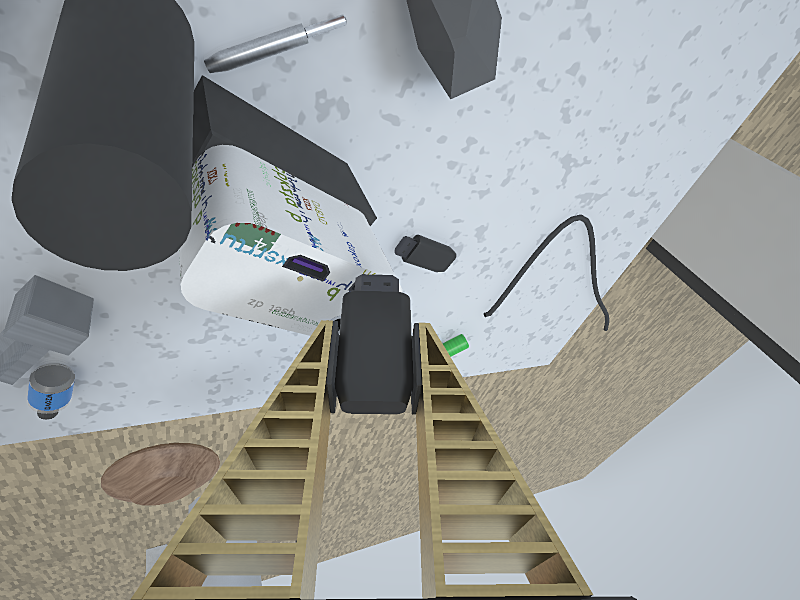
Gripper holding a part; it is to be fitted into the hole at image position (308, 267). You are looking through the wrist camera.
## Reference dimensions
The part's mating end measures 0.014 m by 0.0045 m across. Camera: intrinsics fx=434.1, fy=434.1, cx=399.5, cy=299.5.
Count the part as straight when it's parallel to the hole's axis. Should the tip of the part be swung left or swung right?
It should be swung left.
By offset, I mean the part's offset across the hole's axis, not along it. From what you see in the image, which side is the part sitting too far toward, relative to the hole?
The right
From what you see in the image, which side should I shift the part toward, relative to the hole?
The left
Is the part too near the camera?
No
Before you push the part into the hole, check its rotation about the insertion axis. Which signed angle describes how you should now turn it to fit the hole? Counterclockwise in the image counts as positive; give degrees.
-39.1°
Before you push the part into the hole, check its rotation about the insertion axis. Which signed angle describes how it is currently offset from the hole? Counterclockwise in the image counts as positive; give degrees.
+39.1°
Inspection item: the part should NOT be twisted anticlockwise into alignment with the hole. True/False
True
